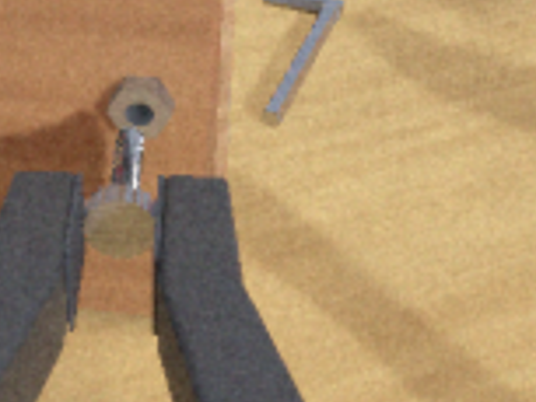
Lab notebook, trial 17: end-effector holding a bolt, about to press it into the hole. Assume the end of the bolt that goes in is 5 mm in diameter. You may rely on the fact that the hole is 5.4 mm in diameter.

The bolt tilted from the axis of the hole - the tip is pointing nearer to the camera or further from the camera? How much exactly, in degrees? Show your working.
If it were straight, the bolt would be seen about 39° from end-on
It's seen about 35° from end-on
Its tail end leans 39 - 35 = 4° nearer to the camera, so its tip points further from the camera
Final answer: Further, 4°
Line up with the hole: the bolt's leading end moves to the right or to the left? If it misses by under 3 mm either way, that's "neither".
neither
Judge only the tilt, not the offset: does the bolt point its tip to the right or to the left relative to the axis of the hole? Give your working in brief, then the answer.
Tip at (130,137)
20 mm back along its center line: (122,208)
If it were straight, that would be at (110,212)
The difference has a component of 10.7 px to the right
At about 6.26 px/mm, that's 10.7 / 6.26 = 1.7 mm
Its tail end leans asin(1.7 / 20) = 5° that way, so its tip points to the left
Final answer: Left
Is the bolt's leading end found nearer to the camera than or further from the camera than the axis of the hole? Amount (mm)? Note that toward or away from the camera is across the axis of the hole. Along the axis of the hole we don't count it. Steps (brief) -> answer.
Tip at (130,137), hole at (139,114)
Gap along the axis ≈ 10.0 mm
Pushed straight in, it lands at (139,104)
Its miss has a component of 9.7 px nearer to the camera
Scale that way ≈ 4.39 px/mm
Offset = 9.7 / 4.39 = 2.2 mm
Final answer: Nearer, 2.2 mm
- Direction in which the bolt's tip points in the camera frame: [0.07, -0.57, 0.82]
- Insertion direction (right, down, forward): [0.17, -0.60, 0.78]
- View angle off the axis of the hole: 37°
